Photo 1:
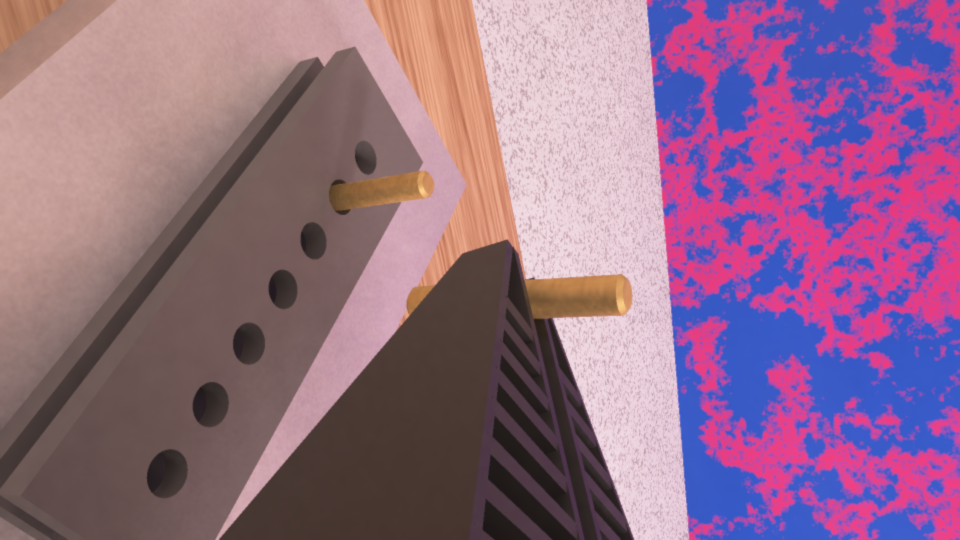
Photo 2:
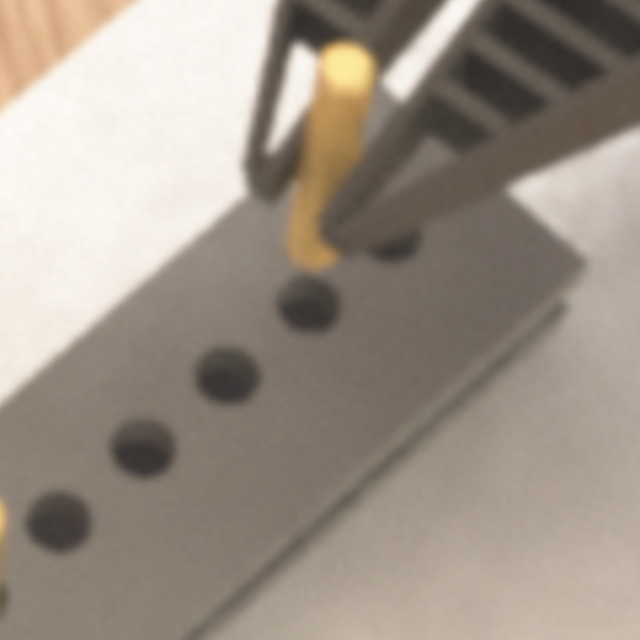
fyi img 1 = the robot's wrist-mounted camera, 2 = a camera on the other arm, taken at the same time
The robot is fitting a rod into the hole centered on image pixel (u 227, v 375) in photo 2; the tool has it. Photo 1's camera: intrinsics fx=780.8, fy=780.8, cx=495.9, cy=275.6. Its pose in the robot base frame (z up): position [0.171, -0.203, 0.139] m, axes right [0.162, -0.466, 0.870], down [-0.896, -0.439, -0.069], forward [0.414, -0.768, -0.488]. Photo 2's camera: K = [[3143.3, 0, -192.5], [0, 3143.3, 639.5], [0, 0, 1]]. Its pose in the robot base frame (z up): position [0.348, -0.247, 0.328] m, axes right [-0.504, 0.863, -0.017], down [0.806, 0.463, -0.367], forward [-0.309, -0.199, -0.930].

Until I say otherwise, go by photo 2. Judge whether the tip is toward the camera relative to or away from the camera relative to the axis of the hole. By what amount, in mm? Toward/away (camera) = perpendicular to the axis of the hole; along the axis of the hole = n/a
3.7 mm toward
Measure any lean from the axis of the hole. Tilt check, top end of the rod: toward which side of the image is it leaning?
Left
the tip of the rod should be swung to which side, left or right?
left
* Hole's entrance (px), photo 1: (249, 343)
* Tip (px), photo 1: (414, 304)
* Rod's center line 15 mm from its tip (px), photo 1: (514, 299)
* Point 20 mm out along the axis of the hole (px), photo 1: (345, 339)
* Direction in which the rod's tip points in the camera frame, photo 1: [-0.89, 0.06, 0.45]
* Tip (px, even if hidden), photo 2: (313, 248)
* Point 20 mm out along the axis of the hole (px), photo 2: (249, 282)
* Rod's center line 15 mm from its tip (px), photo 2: (329, 161)
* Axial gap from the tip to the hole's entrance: 35.5 mm
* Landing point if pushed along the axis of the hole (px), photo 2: (266, 419)
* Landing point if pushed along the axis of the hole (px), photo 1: (228, 316)
